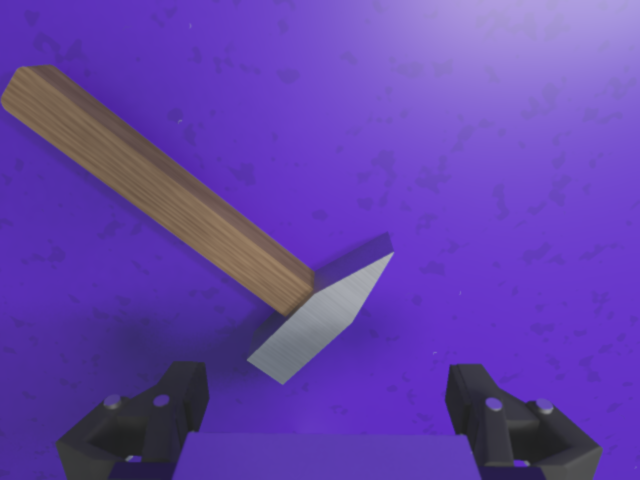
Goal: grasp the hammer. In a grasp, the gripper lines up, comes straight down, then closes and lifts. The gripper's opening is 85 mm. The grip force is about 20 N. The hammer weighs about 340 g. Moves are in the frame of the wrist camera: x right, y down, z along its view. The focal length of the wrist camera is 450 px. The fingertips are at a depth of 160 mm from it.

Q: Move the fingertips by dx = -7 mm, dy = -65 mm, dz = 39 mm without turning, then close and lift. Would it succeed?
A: No.
